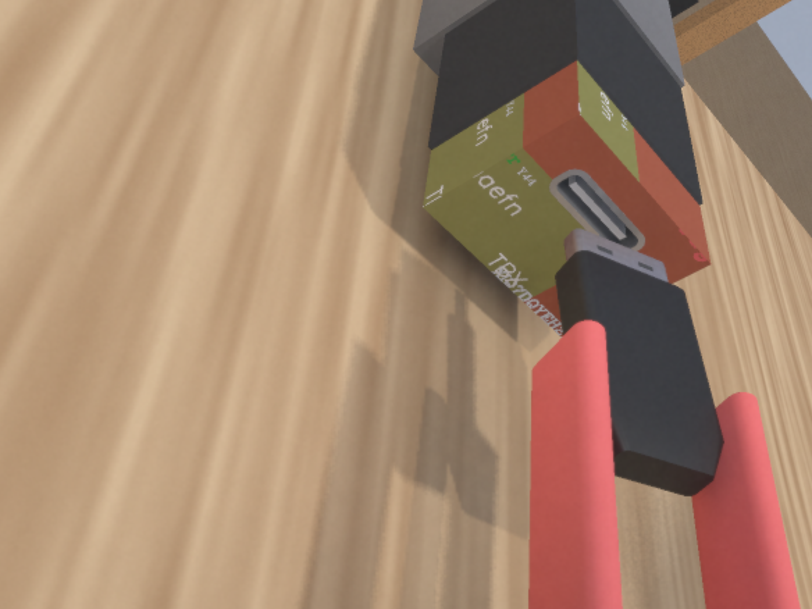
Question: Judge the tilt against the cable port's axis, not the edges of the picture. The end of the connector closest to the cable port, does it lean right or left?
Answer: It leans left.
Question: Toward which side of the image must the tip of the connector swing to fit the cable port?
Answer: Right
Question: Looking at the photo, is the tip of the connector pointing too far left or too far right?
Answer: It's pointing too far left.
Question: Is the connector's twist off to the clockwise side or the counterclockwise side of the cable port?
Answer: counterclockwise
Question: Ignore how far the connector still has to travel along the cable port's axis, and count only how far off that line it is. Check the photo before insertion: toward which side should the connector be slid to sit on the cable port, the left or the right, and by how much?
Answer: The left, 2.3 mm
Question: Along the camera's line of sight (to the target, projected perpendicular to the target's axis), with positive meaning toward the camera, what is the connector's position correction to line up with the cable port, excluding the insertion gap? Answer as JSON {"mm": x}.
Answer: {"mm": 3.3}
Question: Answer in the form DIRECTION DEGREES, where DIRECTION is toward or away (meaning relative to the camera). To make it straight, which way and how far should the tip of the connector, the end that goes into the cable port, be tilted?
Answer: away 4
